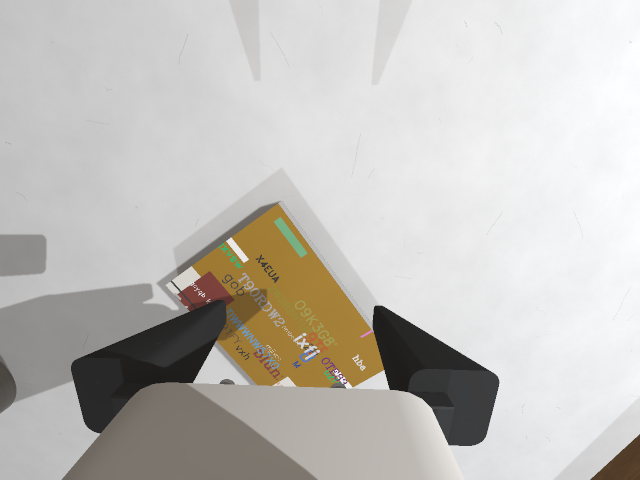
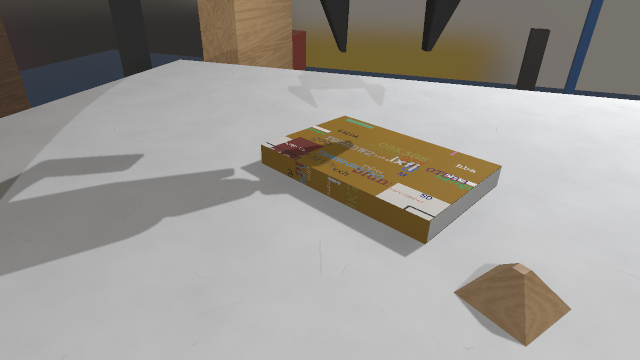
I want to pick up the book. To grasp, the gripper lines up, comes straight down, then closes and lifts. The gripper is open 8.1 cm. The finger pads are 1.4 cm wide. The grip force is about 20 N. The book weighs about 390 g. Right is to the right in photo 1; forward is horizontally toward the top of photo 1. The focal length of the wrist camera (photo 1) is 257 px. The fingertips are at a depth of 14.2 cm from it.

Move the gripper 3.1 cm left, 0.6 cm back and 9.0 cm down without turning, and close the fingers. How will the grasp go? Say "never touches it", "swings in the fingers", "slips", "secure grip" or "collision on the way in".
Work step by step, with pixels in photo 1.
Open fingertips: (228, 265) and (318, 268)
Their height above the table: 1.3 cm
Way in: a finger hits the book at (221, 261).
Answer: collision on the way in

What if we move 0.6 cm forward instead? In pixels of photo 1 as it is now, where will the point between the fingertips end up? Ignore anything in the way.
(299, 304)

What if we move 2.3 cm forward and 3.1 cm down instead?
(303, 256)
